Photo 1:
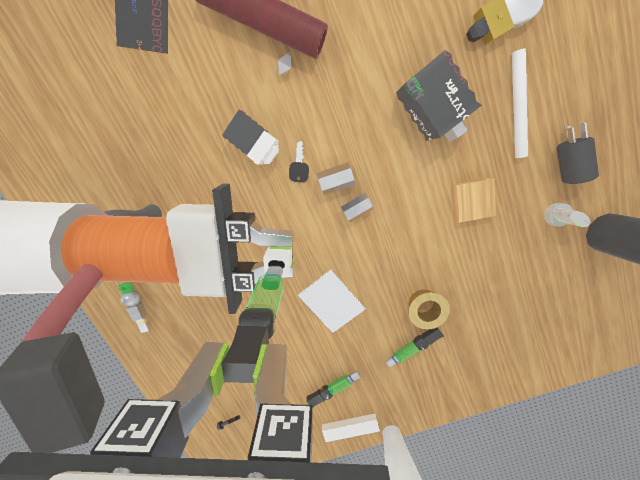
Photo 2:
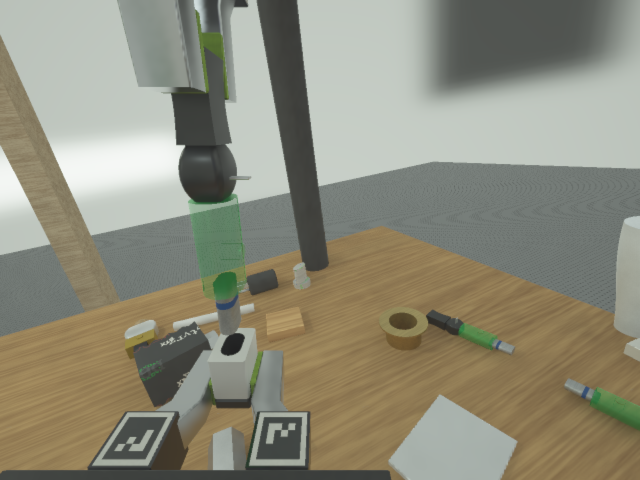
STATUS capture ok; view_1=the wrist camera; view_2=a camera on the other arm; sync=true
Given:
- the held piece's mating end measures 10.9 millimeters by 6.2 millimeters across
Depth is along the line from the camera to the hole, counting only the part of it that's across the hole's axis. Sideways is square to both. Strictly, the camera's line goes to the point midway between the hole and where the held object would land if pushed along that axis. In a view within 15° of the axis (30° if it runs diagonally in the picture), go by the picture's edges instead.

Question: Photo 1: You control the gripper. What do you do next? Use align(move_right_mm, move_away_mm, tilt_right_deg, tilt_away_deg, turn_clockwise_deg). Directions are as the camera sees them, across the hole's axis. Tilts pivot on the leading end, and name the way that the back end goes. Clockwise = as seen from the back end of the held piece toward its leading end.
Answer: align(-0.4, 0.2, 0, 0, 0)
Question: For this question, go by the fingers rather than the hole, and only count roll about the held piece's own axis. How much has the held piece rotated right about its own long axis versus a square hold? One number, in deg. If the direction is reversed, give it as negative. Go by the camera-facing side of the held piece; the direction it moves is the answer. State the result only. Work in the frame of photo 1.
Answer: 0
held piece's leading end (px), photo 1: [275, 270]
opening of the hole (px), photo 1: [276, 264]
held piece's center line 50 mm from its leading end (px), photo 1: [259, 317]
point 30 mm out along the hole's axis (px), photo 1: [268, 288]
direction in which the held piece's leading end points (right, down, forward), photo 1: [0.02, -0.39, 0.92]
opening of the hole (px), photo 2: [233, 343]
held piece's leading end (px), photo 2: [231, 325]
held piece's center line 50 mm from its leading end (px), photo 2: [212, 190]
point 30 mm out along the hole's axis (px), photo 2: [223, 272]
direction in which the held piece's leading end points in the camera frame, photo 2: [0.00, 0.93, 0.36]
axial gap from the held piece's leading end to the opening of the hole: 0.0078 m
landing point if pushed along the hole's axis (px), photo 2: [233, 342]
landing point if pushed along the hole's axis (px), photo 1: [277, 264]
